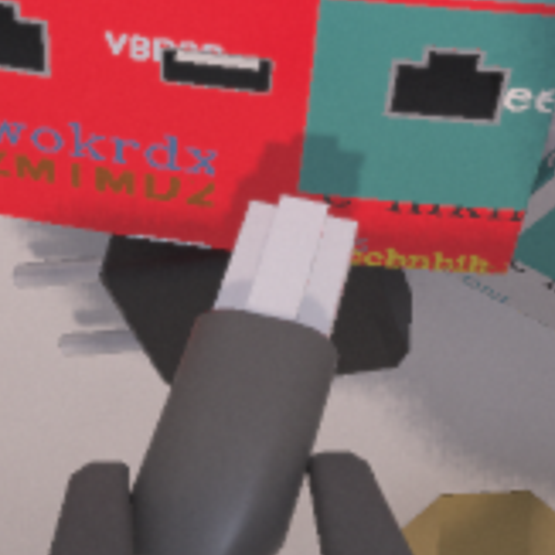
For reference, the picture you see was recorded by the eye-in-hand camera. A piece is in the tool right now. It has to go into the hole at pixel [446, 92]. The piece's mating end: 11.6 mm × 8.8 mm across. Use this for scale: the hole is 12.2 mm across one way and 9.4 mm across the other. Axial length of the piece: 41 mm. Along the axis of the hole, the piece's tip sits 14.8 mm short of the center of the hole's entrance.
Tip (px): (302, 226)
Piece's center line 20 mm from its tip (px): (253, 384)
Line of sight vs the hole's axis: 40.2°
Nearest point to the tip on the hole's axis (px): (448, 183)
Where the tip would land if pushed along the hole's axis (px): (314, 136)
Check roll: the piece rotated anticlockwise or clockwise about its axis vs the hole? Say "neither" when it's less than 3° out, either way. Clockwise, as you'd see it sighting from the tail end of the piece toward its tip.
neither
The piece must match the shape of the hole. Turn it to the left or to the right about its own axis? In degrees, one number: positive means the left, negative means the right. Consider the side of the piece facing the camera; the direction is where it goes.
-0.6
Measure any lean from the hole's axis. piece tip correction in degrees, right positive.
-8.3
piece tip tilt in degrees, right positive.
8.3
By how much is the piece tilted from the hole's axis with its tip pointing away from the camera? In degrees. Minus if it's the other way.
-9.1
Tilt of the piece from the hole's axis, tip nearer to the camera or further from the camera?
Nearer
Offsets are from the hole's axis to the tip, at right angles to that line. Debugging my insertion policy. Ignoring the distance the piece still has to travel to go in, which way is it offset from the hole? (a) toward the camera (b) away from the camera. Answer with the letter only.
b
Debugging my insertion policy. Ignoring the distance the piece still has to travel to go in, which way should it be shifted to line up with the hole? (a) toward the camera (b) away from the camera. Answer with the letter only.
a
